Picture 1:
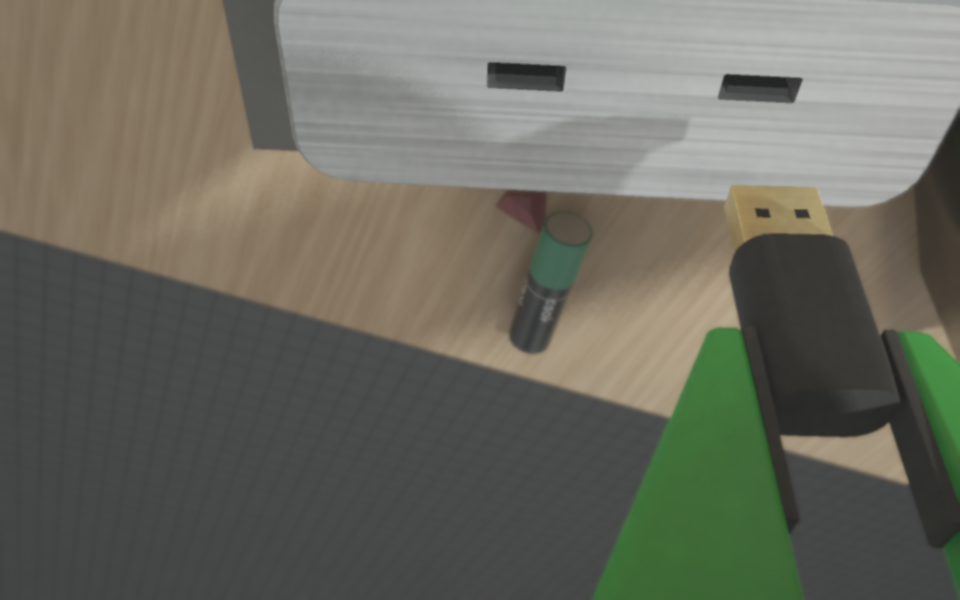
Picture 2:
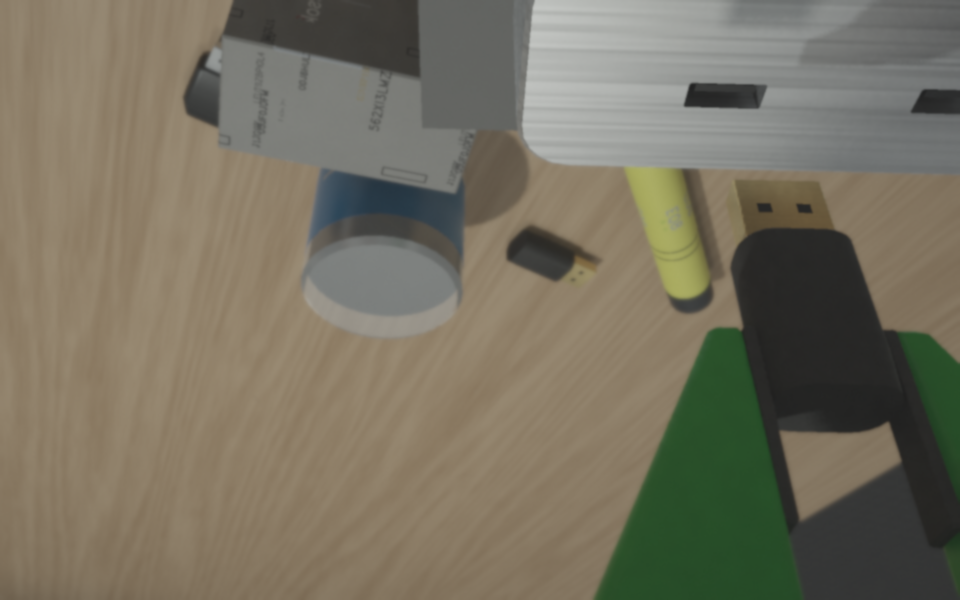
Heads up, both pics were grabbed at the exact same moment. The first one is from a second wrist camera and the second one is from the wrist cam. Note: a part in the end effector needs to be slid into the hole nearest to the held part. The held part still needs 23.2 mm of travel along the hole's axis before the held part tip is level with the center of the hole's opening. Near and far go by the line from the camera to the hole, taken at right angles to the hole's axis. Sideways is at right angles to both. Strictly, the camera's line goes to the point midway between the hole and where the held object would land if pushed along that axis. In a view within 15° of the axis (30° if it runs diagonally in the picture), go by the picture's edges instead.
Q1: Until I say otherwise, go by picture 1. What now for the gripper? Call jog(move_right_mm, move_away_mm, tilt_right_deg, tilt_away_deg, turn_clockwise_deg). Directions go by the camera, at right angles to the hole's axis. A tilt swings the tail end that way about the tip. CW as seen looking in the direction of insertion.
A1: jog(2.8, -0.8, 0, -2, 1)
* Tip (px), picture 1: (769, 196)
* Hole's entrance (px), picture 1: (759, 88)
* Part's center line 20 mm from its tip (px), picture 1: (800, 306)
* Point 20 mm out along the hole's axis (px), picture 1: (784, 171)
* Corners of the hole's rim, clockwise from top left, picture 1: (724, 73), (804, 77), (794, 103), (716, 99)
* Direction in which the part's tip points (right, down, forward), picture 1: [0.03, -0.77, 0.64]
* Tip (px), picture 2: (771, 191)
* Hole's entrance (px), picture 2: (724, 96)
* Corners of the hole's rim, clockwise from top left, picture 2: (689, 82), (768, 84), (759, 109), (682, 107)
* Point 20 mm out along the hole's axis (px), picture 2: (748, 185)
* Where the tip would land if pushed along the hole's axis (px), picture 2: (741, 86)
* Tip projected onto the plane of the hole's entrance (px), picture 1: (743, 98)
